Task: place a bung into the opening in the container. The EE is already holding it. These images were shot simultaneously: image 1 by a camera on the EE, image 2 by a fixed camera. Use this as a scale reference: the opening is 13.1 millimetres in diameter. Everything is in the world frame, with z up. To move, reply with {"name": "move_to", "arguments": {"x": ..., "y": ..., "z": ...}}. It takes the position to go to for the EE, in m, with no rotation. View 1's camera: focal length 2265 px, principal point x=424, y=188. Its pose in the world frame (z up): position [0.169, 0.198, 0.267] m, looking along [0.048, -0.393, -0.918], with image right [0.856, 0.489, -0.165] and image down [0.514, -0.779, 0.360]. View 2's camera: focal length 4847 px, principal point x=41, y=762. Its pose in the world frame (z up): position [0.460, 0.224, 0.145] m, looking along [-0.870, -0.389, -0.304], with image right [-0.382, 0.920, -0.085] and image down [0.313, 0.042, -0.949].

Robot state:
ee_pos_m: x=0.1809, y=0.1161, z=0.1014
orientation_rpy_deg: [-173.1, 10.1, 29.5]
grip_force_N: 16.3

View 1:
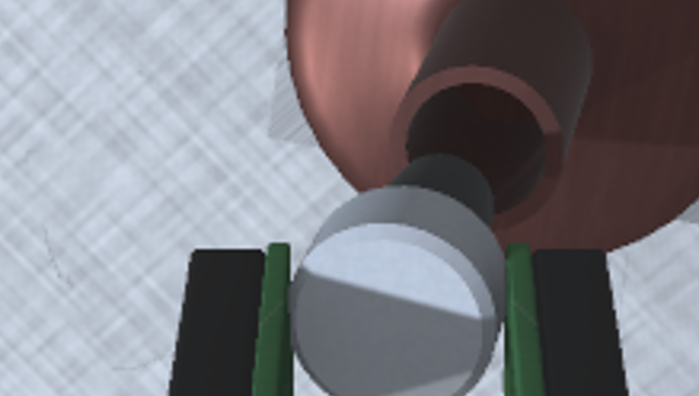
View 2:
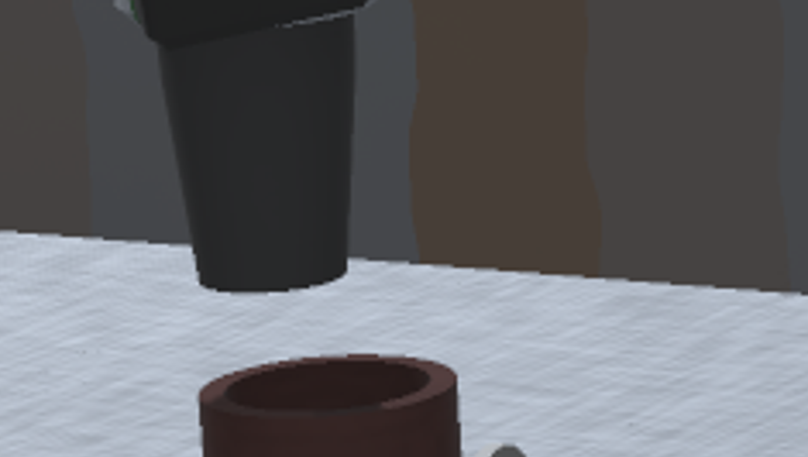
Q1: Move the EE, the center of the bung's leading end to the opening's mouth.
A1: {"name": "move_to", "arguments": {"x": 0.1814, "y": 0.1194, "z": 0.0945}}
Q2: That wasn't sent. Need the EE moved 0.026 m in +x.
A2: {"name": "move_to", "arguments": {"x": 0.2069, "y": 0.1161, "z": 0.1014}}
